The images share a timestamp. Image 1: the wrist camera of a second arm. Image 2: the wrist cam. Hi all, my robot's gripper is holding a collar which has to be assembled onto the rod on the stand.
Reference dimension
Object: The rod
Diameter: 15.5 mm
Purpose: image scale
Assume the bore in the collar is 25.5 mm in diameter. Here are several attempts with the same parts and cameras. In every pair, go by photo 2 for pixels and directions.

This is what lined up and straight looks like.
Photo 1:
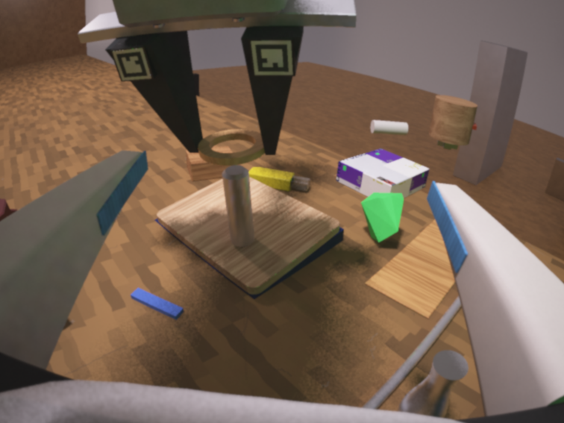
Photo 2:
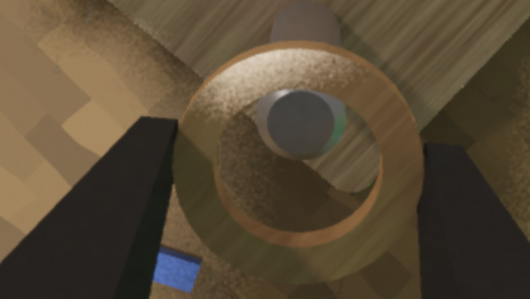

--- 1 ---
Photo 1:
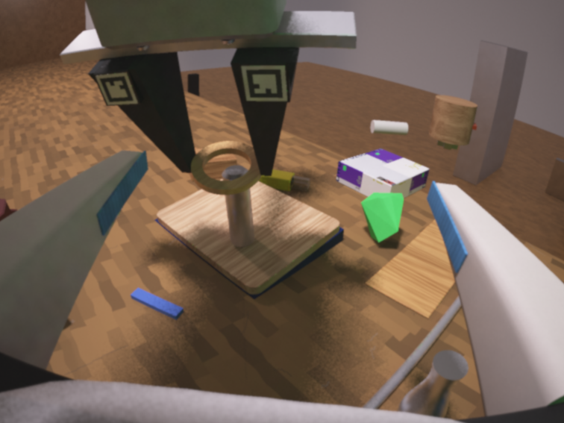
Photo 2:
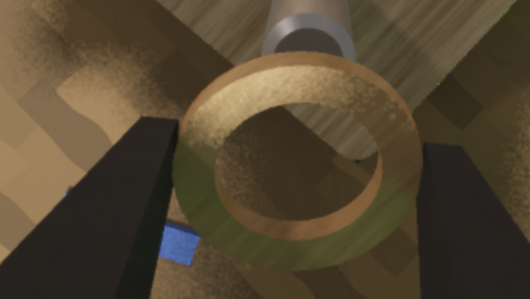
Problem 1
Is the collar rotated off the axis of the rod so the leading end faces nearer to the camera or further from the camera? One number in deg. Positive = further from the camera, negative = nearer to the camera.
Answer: -13

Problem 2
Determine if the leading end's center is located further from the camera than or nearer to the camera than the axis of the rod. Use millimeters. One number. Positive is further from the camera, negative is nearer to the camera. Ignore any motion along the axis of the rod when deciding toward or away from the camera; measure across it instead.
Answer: 12.8

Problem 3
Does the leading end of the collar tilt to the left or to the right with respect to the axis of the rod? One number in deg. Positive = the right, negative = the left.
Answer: -4

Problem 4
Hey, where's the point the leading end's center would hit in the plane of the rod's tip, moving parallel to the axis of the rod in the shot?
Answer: (298, 137)

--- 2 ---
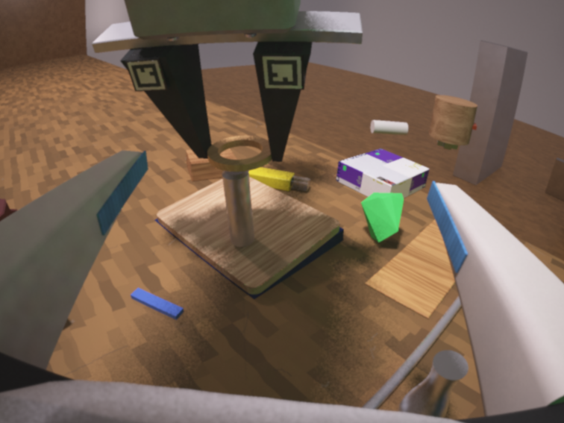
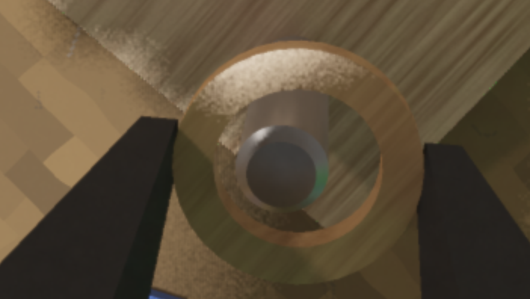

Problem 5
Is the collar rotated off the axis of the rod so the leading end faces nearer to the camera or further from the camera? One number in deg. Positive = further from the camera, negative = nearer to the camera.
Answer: 0

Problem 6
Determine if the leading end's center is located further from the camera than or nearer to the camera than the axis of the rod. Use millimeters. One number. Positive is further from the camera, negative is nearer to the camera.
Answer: -6.2

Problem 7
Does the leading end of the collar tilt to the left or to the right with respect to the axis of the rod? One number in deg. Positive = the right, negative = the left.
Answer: 0

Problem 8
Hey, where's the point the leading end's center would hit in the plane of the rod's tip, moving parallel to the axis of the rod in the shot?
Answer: (299, 140)

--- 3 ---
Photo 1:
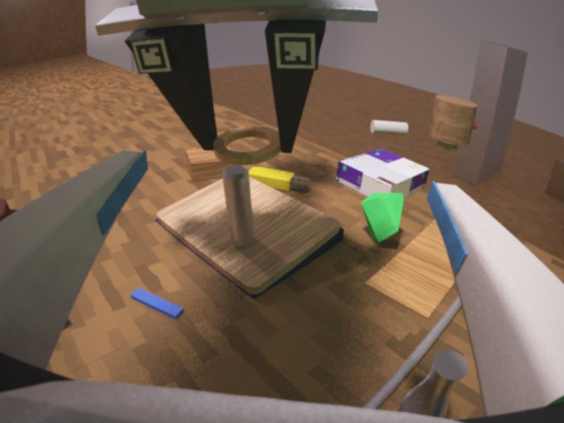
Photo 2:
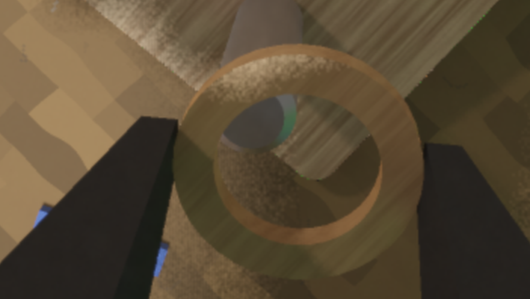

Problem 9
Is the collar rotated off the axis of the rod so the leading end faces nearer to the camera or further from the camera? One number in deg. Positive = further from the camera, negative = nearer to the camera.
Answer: -3

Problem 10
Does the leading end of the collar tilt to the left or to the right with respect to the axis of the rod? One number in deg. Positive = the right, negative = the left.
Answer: 1

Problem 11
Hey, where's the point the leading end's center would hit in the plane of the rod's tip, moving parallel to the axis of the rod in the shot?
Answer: (301, 118)

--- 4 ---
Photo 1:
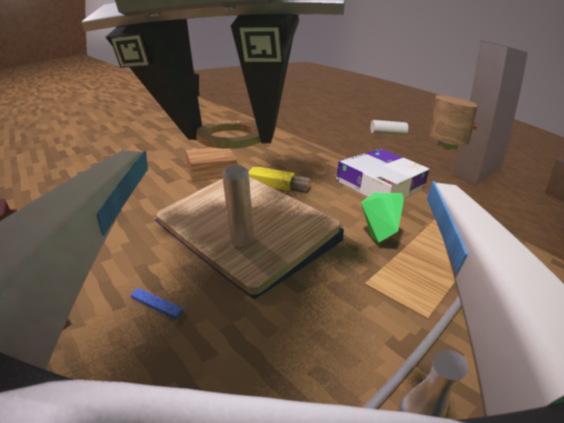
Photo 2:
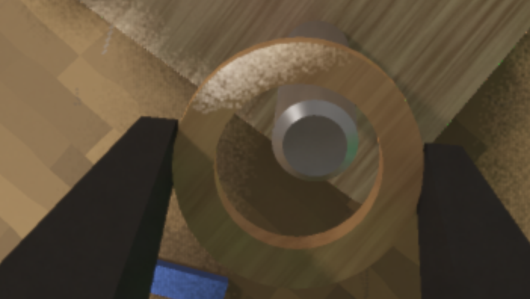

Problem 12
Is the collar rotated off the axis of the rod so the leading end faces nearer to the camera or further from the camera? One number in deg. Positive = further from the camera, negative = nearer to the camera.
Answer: 6

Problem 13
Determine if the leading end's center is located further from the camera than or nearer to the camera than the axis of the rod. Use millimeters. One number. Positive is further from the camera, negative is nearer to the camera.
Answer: -6.1

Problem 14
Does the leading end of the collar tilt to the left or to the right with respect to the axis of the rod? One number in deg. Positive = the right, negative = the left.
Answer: -3

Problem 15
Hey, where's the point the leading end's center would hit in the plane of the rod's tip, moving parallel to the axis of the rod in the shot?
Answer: (300, 112)
